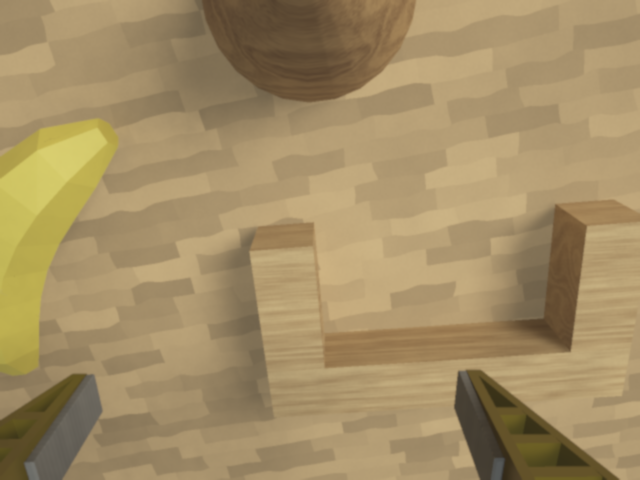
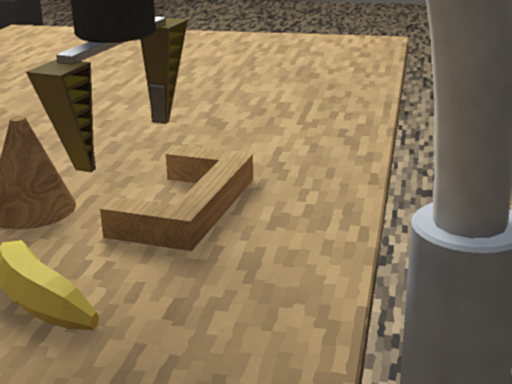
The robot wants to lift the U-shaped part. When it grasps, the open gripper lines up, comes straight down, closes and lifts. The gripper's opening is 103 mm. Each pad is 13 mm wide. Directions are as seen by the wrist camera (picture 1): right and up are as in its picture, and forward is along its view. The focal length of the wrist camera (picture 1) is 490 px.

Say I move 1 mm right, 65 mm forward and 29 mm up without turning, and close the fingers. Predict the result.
It's held firmly, and lifts cleanly.
